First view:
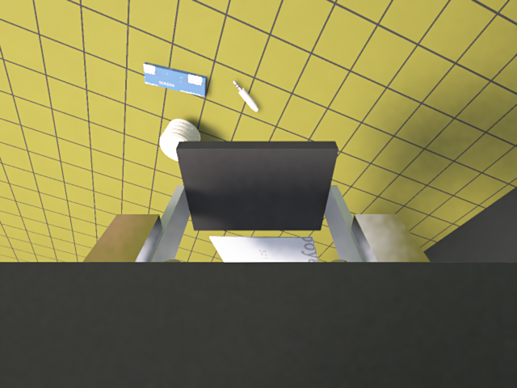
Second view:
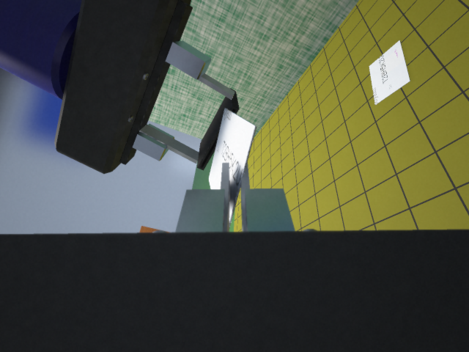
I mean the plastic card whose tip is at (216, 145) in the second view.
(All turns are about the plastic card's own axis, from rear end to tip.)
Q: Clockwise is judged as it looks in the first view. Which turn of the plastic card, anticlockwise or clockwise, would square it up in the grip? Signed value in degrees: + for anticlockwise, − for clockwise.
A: -14.8
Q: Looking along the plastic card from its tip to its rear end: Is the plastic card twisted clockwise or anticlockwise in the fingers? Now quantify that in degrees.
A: Anticlockwise, 14.8°
